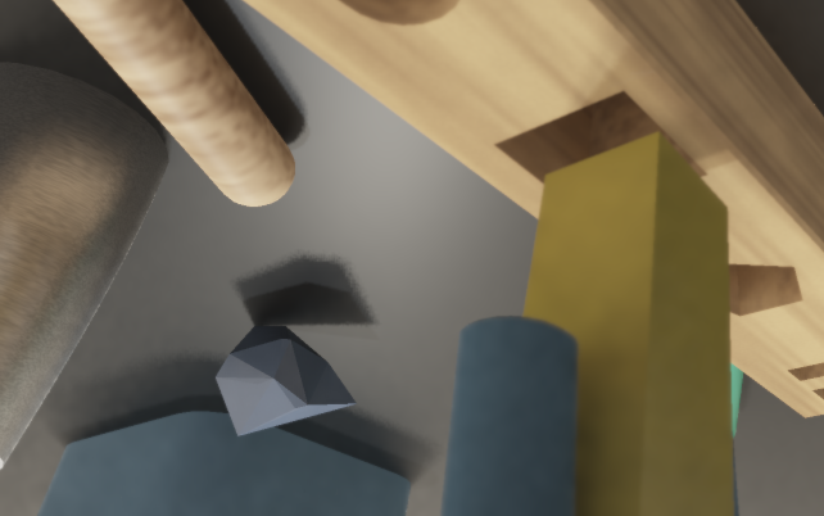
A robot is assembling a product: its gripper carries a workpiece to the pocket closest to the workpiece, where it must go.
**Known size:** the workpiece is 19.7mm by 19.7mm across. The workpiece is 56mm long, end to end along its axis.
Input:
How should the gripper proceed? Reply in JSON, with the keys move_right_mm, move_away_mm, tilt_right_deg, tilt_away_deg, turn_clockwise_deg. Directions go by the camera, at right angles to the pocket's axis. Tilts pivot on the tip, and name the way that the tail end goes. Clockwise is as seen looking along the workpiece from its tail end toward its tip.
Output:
{"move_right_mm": -5.5, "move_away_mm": 0.3, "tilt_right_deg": 2, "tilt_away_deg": 4, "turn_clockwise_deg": 0}
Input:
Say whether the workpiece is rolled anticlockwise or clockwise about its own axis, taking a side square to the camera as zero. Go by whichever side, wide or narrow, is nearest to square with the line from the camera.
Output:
anticlockwise
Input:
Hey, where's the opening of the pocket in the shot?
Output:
(602, 159)
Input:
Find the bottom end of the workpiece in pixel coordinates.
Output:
(637, 188)
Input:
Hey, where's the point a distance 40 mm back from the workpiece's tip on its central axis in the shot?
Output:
(619, 456)
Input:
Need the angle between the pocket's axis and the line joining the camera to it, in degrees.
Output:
54°
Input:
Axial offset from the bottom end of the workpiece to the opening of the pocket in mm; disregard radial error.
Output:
5.3 mm
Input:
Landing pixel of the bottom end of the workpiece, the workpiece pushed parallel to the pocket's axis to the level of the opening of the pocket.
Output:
(638, 160)
